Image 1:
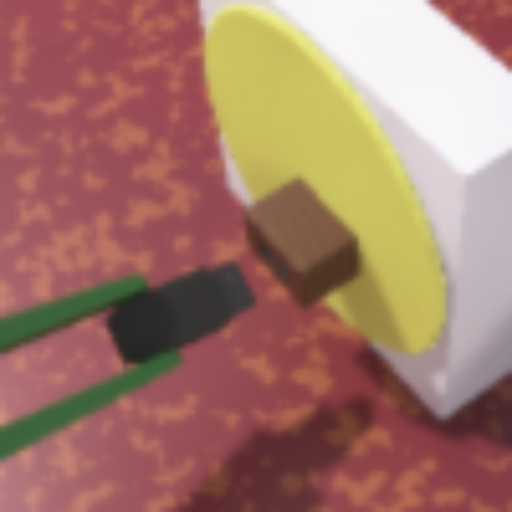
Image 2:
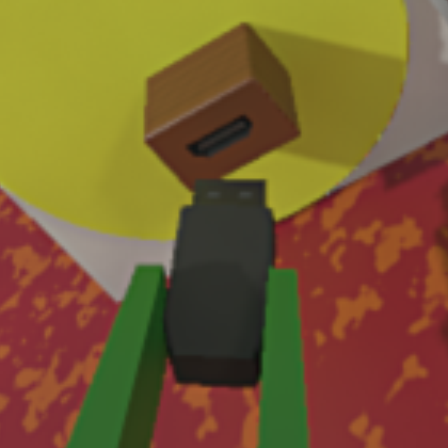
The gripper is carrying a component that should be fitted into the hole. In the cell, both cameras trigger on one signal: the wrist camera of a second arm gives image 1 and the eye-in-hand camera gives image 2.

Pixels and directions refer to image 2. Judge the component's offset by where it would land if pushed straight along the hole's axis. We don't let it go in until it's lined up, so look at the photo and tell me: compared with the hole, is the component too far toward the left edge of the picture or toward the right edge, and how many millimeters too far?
Toward the right edge, 1.3 mm

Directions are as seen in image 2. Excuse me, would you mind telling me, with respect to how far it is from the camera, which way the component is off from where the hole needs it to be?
Too far from the camera

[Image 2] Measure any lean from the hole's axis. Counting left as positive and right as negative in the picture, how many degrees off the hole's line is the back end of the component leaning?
7°

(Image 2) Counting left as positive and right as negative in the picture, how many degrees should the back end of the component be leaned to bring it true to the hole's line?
-7°

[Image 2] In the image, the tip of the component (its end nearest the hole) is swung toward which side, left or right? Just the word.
right

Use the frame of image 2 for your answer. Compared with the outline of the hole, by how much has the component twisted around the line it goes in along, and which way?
Clockwise, 29°.

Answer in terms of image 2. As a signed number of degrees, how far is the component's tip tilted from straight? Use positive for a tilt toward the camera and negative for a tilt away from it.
-3°

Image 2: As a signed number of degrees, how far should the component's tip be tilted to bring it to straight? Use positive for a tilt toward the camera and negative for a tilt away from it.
+3°
